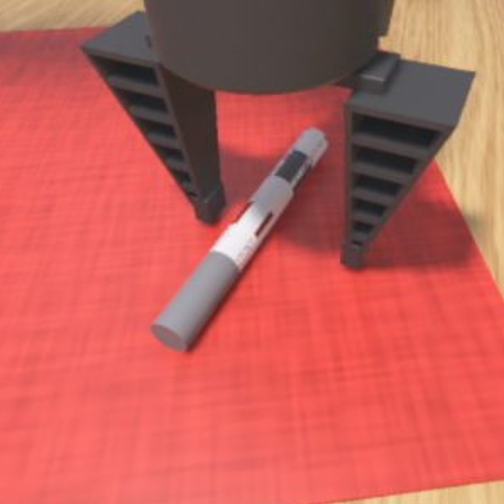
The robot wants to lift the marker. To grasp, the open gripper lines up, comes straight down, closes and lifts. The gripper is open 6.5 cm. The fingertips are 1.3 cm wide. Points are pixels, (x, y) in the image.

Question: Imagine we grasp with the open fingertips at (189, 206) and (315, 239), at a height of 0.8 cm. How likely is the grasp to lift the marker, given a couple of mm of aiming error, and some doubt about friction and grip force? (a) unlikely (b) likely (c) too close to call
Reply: c
